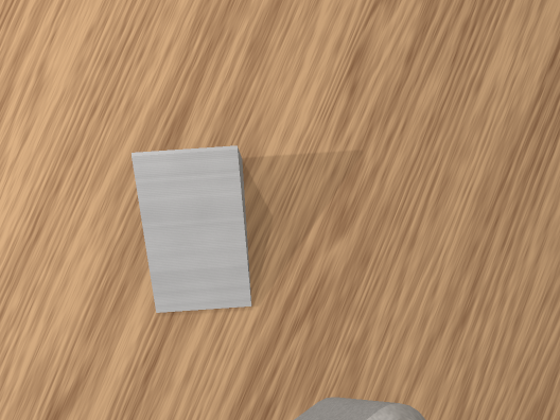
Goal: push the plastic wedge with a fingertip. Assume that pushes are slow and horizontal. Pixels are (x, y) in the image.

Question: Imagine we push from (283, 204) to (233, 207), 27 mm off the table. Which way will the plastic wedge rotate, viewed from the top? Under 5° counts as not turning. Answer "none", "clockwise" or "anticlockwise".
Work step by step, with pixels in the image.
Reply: In the image, it goes mostly left.
The center of mass is at (195, 211).
The push's line passes through the center of mass.
Pushing left, through the center of mass, slides it with almost no turn.
Answer: none
